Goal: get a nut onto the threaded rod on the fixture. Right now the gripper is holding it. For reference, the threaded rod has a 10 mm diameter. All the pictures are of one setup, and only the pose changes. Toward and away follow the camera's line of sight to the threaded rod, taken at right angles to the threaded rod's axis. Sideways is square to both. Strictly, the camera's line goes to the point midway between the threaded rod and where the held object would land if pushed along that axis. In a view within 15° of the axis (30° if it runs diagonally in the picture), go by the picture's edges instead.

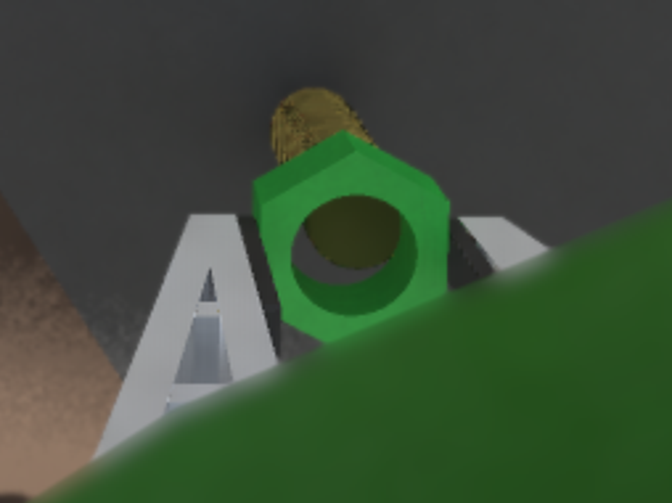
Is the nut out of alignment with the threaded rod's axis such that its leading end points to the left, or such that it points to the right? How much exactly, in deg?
0 deg
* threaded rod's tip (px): (359,220)

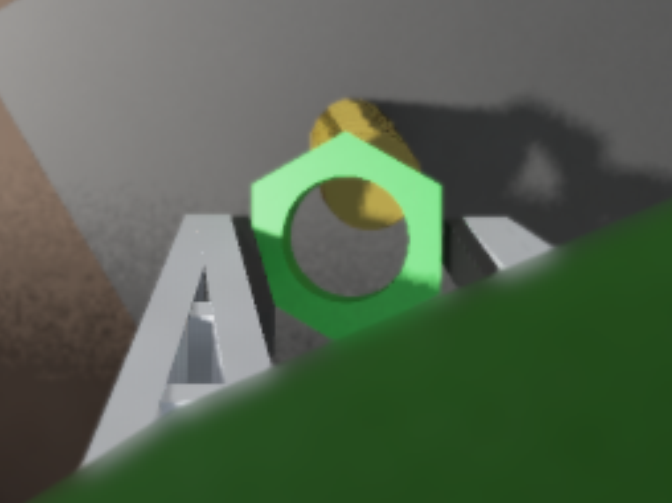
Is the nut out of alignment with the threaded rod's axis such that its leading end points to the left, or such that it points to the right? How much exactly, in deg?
6 deg right
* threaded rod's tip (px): (370,182)

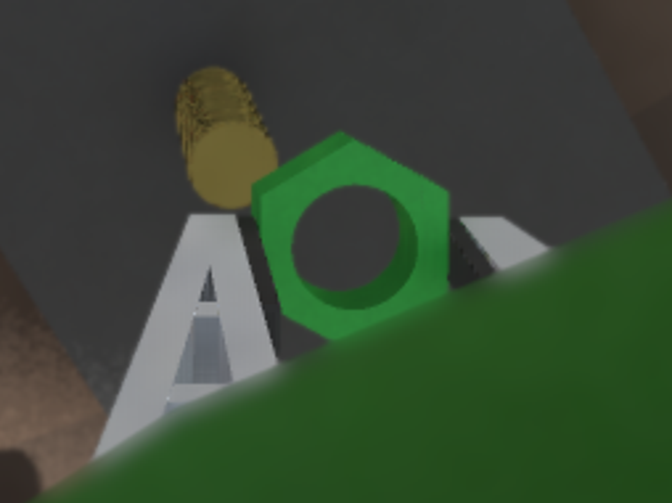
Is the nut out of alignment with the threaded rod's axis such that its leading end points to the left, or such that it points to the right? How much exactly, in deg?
1 deg left
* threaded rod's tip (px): (232,166)

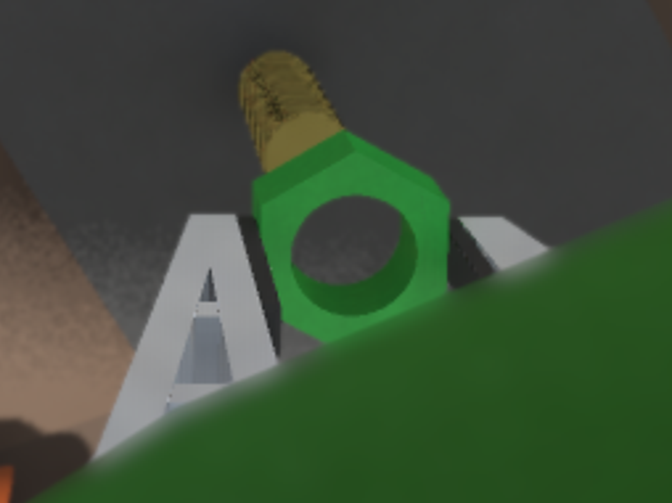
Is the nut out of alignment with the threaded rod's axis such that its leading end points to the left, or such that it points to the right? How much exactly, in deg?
0 deg
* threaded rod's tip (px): (308,157)

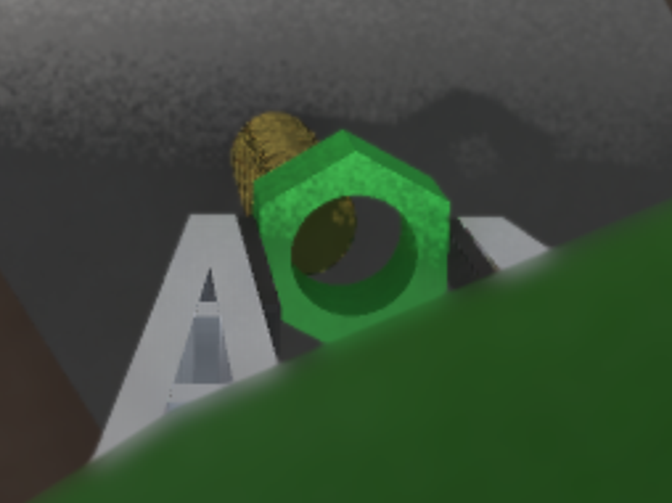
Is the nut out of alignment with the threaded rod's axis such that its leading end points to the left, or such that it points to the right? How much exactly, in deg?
1 deg left
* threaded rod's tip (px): (303,225)

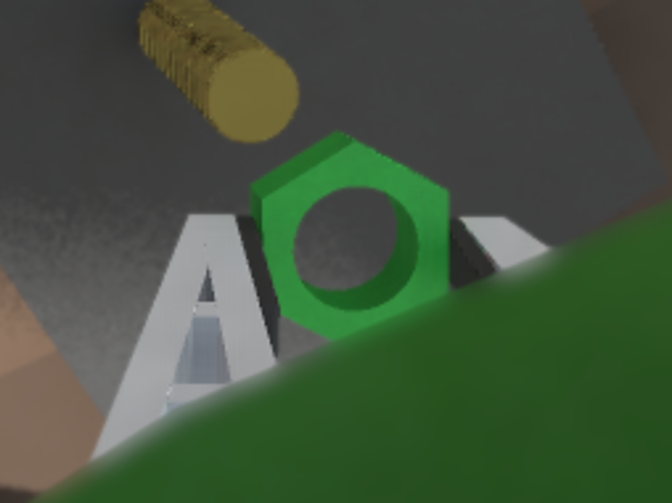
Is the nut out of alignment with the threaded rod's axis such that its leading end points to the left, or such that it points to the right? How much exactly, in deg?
7 deg right
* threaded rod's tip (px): (253,97)

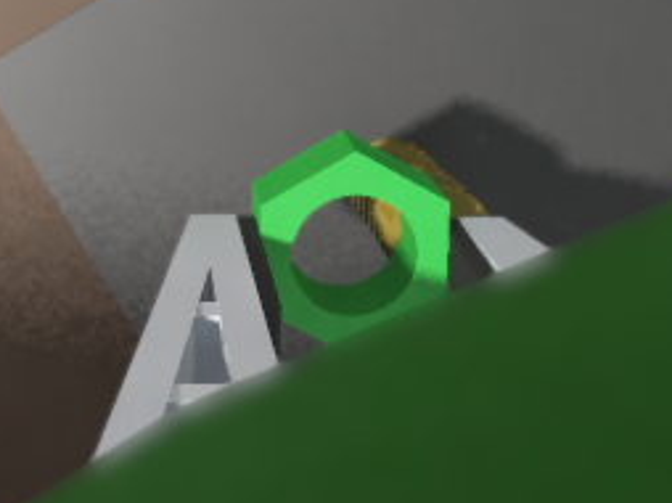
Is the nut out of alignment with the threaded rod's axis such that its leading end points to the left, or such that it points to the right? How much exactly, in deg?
2 deg left
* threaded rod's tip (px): (440,239)

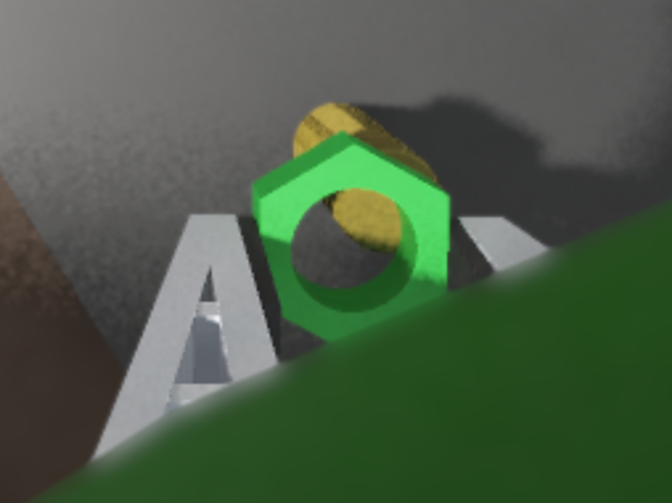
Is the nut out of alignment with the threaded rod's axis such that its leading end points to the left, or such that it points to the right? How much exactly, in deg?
0 deg
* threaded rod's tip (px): (389,202)
